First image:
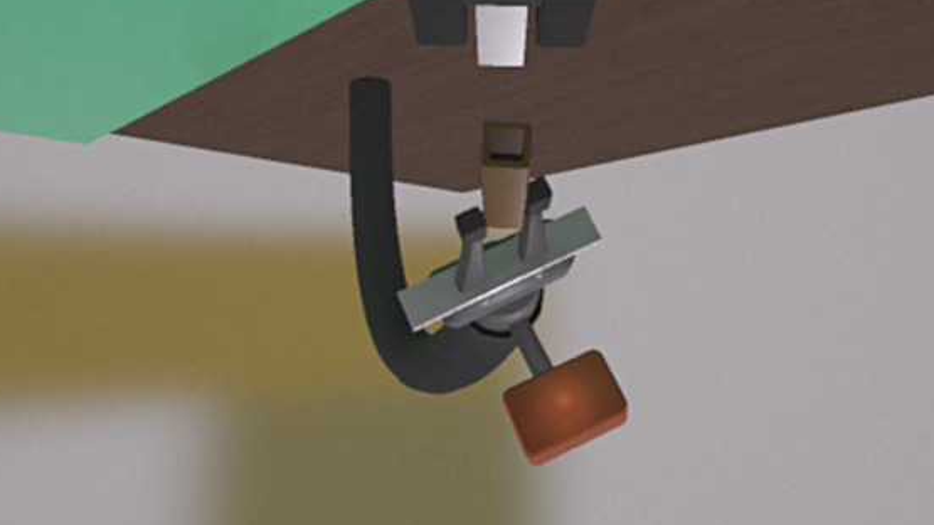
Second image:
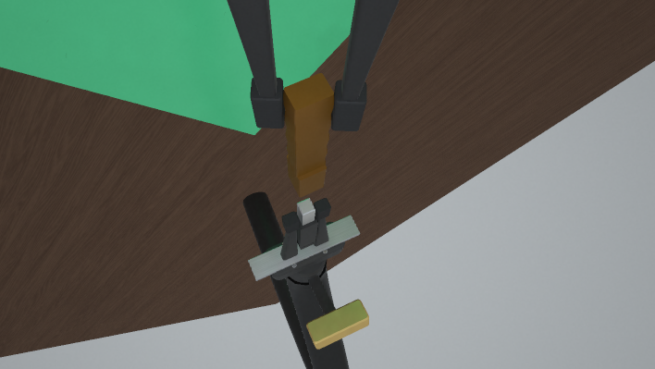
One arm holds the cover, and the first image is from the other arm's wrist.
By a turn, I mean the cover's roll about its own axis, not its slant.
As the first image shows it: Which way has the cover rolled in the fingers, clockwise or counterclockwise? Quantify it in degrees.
clockwise, 28°
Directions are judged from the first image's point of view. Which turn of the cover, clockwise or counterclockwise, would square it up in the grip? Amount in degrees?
counterclockwise, 28°
